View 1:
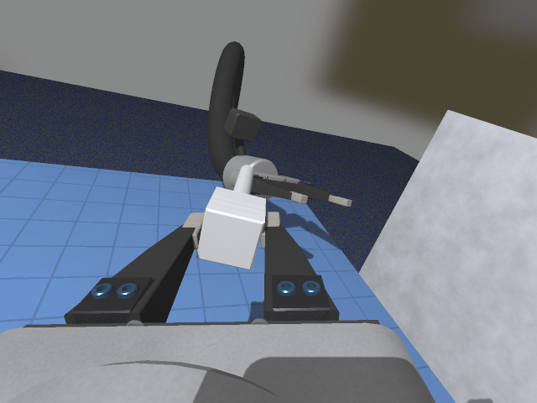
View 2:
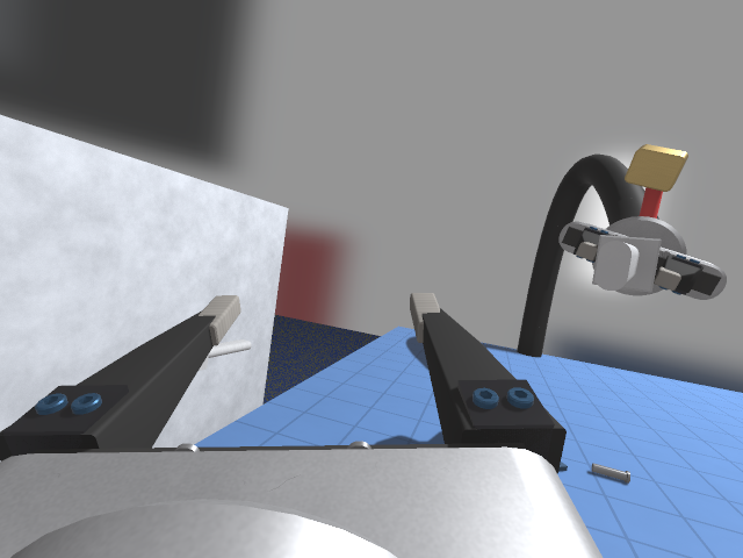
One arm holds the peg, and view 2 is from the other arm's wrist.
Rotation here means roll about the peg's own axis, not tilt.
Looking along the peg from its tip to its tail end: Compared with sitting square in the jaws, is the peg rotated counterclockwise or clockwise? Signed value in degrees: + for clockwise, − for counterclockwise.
-15.5
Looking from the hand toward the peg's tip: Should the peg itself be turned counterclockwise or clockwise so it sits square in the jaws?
Counterclockwise
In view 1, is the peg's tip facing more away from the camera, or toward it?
Away
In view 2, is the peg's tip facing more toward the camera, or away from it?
Toward
